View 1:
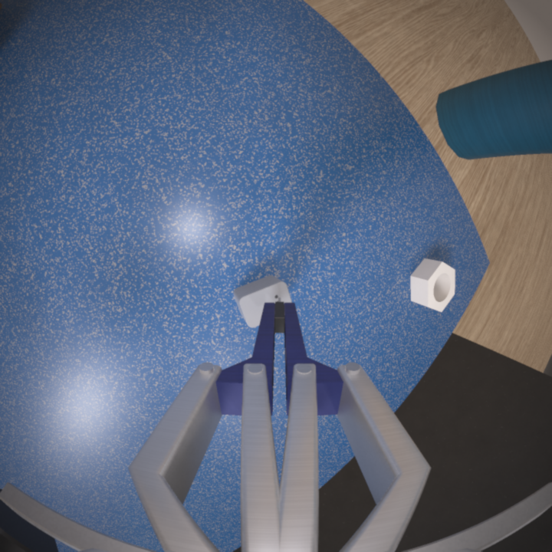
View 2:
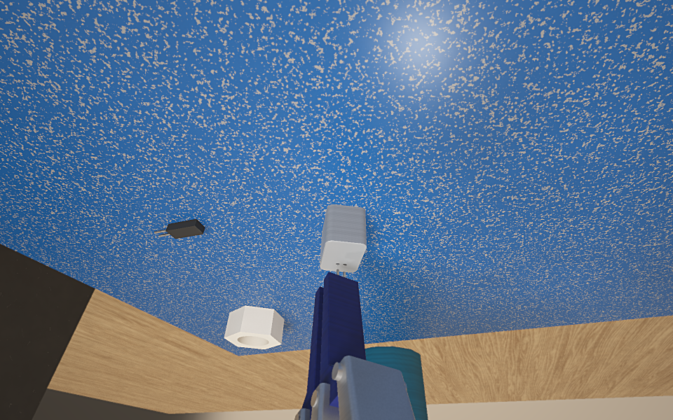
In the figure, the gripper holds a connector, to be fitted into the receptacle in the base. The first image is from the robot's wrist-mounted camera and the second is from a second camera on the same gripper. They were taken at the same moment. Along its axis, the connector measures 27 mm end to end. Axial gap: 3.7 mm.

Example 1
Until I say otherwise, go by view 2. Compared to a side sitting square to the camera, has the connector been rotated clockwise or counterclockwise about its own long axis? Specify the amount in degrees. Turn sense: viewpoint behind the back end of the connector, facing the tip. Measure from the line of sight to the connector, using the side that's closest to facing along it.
Hard to tell from this view: somewhere between 62° clockwise and 16° clockwise. A closer look or another angle would help.

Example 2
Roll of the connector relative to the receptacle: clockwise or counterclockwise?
clockwise

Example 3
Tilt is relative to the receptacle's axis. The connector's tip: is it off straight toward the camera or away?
Away, by 20°.

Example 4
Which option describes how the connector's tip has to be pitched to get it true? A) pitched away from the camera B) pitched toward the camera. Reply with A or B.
B

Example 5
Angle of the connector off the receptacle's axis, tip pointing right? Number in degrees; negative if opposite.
-1

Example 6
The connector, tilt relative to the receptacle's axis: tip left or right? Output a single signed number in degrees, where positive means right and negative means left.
-1
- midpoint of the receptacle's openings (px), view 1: x=277, y=299
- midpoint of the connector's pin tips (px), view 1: x=279, y=301
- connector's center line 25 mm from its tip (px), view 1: x=279, y=323
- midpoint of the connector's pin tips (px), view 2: x=341, y=271
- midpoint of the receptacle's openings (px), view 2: x=341, y=264
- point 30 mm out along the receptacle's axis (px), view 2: x=340, y=325
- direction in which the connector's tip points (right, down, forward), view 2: [0.00, -0.53, 0.85]
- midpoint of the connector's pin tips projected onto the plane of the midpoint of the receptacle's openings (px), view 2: x=341, y=264
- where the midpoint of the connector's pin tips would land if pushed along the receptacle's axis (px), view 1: x=277, y=299

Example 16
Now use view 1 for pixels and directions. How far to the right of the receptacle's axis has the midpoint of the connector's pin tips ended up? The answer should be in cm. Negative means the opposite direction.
0.0

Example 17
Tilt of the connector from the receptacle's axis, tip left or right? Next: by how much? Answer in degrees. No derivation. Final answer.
right, 19°
